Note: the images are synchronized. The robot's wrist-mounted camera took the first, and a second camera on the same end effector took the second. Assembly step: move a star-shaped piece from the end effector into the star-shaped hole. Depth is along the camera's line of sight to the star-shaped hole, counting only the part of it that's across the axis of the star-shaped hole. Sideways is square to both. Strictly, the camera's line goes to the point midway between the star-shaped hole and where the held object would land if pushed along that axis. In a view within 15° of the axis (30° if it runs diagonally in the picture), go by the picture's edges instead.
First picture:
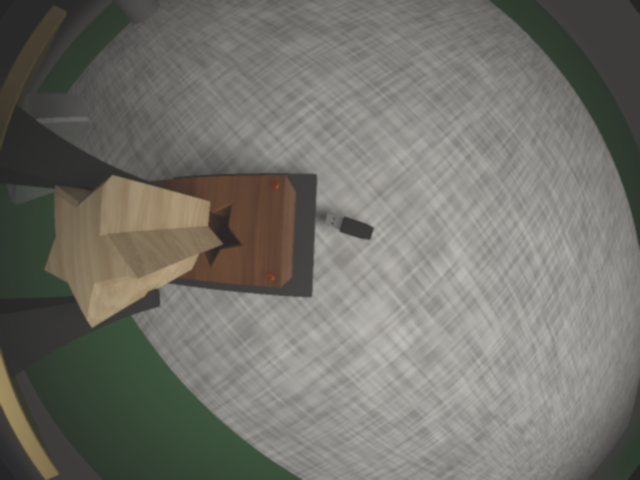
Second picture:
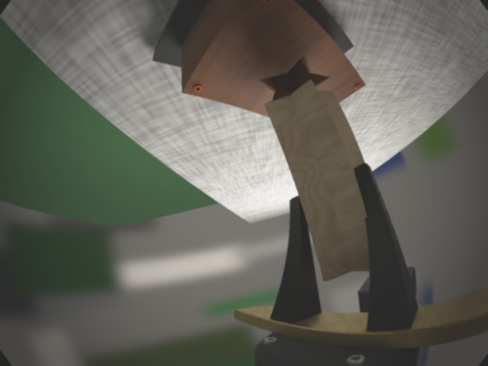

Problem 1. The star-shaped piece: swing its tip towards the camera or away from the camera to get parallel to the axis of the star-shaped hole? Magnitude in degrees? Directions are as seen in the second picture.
away, 12°
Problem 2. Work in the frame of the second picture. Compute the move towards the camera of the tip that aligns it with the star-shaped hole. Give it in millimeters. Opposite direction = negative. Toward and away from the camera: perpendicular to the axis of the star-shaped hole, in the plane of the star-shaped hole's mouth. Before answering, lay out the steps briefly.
The second picture: tip at [296, 101], star-shaped hole at [295, 85]
The first picture: tip at [191, 232], star-shaped hole at [210, 231]
Let g be the gap along the axis, d the offset away from the second picture's camera, and s the offset to the right in the second picture
s ≈ -2.8 mm
In the second picture it looks 6.9 mm out along the axis: 0.77 g + 0.64 d + 0.01 s = 6.9
In the first picture it looks 10.4 mm out along the axis: 0.46 g - 0.85 d - 0.27 s = 10.4
Solving: g = 12.7 mm, d = -4.5 mm
So: -4.5
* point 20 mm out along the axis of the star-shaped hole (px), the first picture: [192, 229]
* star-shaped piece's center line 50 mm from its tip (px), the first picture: [138, 239]
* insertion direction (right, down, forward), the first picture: [0.01, 0.02, 1.00]
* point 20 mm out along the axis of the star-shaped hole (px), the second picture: [310, 114]
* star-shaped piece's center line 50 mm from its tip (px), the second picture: [337, 204]
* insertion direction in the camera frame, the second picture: [-0.23, -0.93, 0.29]
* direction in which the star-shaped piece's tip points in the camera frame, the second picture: [-0.31, -0.94, 0.11]
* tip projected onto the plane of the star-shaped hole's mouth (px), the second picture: [287, 83]
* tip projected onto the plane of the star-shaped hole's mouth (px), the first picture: [202, 233]
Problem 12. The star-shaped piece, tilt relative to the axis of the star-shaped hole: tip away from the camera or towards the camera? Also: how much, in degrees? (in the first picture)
away, 11°
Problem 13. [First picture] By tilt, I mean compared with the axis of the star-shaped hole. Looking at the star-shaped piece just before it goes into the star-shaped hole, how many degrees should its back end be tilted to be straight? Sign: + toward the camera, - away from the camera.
-11°
